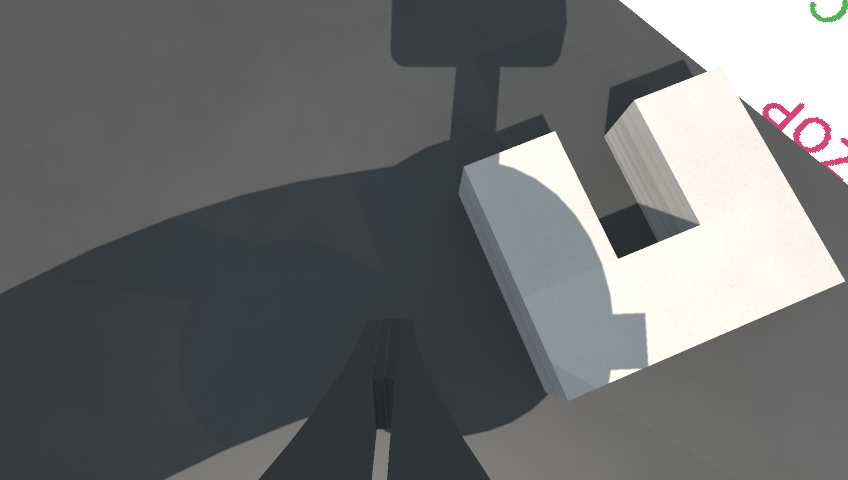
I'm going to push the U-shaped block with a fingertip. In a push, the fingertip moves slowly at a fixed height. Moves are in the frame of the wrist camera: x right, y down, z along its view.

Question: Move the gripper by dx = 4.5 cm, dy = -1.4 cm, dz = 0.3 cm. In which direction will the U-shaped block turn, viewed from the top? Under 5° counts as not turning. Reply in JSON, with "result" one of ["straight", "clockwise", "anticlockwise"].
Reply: {"result": "straight"}

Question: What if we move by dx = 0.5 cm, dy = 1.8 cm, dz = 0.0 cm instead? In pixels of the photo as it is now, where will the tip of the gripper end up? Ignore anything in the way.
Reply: (408, 404)

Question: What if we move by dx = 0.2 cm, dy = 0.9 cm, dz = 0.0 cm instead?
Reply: (397, 373)

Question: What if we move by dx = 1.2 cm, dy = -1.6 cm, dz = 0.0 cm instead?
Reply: (435, 282)
